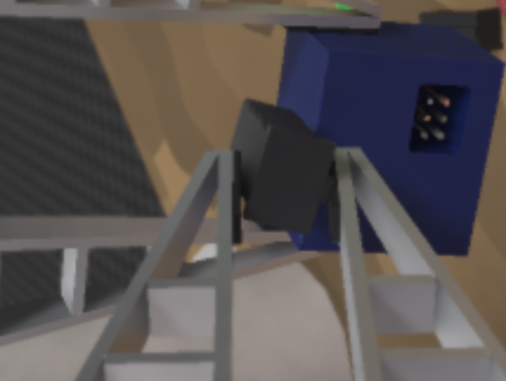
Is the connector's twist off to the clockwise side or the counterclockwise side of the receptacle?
clockwise
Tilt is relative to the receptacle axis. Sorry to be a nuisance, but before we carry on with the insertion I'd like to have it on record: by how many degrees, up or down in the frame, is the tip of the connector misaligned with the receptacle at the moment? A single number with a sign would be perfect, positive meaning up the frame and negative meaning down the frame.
-7°
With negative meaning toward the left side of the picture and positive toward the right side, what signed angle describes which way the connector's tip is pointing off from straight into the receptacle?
+5°
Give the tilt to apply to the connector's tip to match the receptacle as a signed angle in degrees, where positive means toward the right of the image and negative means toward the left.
-5°
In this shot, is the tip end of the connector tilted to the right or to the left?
It's tilted to the right.
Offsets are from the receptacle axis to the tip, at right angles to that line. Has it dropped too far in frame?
Yes
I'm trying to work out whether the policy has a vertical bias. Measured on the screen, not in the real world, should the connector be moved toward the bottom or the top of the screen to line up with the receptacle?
Top
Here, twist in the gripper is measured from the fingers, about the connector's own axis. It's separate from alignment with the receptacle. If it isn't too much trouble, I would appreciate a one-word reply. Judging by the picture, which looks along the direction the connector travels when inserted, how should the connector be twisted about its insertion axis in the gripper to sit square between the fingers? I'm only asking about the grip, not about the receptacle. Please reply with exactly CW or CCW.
CCW
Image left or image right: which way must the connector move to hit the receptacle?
Image right
